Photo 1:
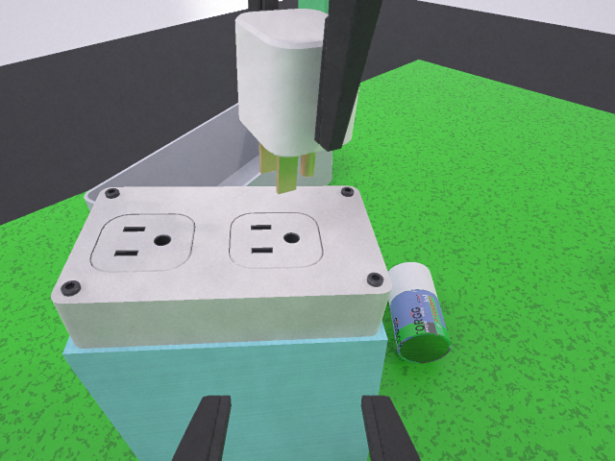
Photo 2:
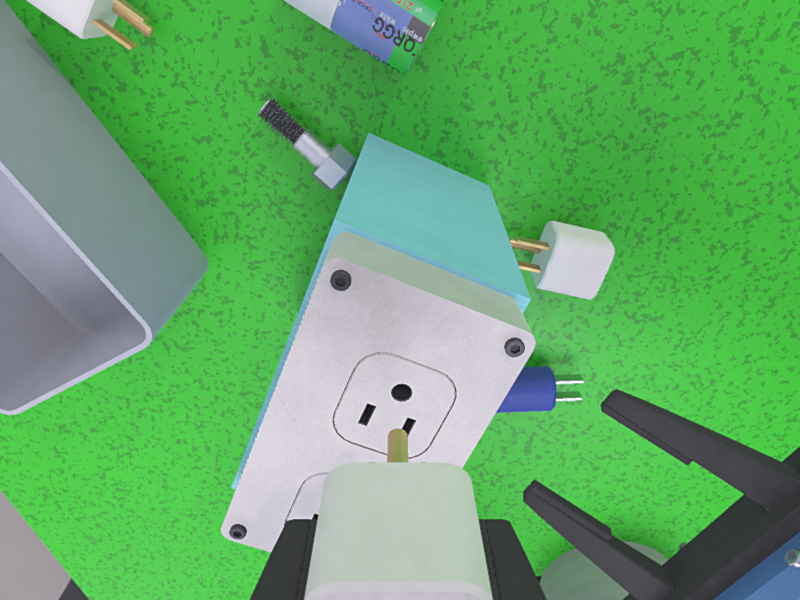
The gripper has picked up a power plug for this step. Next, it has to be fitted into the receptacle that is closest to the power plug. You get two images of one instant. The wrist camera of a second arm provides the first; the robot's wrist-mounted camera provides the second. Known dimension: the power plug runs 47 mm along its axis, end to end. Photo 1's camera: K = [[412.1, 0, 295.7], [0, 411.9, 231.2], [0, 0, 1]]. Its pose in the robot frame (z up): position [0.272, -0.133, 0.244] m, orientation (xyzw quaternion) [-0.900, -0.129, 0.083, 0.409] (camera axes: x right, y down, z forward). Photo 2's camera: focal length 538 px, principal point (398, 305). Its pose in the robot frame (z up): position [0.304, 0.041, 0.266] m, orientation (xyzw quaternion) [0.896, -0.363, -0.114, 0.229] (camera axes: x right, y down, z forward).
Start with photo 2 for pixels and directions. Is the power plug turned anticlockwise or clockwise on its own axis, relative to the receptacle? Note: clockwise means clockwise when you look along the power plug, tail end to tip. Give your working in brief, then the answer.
Across its tip, its midline runs from (368, 454) to (426, 454)
Matched to the receptacle, that would run from (370, 445) to (424, 463)
So it's rolled about 23° anticlockwise
Answer: Anticlockwise
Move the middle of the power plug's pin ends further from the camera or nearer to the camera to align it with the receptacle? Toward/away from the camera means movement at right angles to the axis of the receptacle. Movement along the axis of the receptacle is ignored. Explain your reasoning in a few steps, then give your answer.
Photo 2: tip at (397, 454), receptacle at (393, 408)
Photo 1: tip at (291, 177), receptacle at (275, 238)
Let g be the gap along the axis, d the offset away from photo 2's camera, and s the offset to the right in photo 2
s ≈ 1.1 mm
In photo 2 it looks 11.1 mm out along the axis: 0.58 g + 0.82 d = 11.1
In photo 1 it looks 19.9 mm out along the axis: 0.75 g - 0.29 d - 0.59 s = 19.9
Solving: g = 25.6 mm, d = -4.6 mm
Answer: Further
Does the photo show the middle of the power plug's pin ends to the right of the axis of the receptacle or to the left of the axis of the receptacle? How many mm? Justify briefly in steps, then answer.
Tip at (397, 454), receptacle at (393, 408)
Gap along the axis ≈ 25.6 mm
Pushed straight in, it lands at (397, 395)
Its miss has a component of 3.8 px to the right
Scale that way ≈ 3.46 px/mm
Offset = 3.8 / 3.46 = 1.1 mm
Answer: Right, 1.1 mm
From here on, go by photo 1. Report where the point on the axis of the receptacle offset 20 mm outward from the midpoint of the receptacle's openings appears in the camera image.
(276, 193)
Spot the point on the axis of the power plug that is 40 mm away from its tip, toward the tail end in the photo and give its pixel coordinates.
(297, 50)
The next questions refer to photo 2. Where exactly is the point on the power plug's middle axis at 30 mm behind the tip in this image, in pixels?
(398, 558)
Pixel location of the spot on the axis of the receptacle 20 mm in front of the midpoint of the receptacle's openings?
(393, 454)
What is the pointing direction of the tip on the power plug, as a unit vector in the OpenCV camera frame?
[0.00, -0.42, 0.91]
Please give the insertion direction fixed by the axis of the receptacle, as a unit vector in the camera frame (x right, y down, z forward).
[0.00, -0.41, 0.91]
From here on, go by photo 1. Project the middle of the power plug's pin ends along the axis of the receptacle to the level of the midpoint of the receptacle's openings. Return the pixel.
(288, 236)
